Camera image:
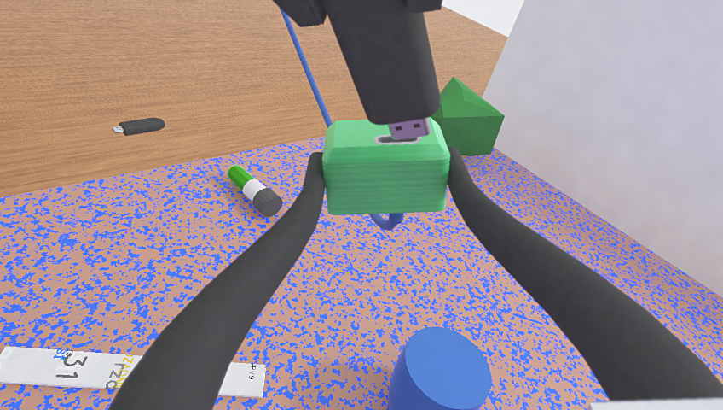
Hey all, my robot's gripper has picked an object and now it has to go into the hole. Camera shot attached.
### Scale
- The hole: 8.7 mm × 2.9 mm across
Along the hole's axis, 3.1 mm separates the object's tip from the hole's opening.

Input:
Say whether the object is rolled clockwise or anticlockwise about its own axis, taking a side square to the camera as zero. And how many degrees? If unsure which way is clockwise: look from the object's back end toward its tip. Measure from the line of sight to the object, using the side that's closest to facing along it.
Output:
Clockwise, 13.7 degrees
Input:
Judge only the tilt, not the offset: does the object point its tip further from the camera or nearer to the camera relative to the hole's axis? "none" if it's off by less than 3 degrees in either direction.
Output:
Further
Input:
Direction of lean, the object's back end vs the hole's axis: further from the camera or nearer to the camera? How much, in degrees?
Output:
Nearer, 17.6 degrees
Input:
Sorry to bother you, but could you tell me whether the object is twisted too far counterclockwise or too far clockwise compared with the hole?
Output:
Clockwise
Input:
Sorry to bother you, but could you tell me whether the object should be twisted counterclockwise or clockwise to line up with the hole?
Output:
Counterclockwise
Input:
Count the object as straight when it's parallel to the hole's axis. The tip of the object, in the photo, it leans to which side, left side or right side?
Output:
right
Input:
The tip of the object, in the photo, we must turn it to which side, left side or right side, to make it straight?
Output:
left
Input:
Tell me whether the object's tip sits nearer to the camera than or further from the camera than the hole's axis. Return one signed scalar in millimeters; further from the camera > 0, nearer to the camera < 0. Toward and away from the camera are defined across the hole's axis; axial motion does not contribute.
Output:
-3.9
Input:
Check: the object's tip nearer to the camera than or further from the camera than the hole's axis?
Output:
Nearer
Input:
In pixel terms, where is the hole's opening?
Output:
x=397, y=139
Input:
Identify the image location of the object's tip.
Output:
x=411, y=134
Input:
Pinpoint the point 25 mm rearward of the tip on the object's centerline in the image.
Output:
x=378, y=23
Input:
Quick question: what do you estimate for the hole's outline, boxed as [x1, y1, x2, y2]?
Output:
[377, 135, 417, 142]
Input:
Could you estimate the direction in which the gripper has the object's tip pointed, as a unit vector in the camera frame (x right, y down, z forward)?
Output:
[0.30, 0.59, 0.75]
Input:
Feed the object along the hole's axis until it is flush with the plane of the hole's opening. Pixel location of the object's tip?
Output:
x=411, y=147
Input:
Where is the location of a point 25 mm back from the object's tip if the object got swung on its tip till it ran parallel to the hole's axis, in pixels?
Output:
x=415, y=1
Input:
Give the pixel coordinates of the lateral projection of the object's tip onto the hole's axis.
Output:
x=397, y=126
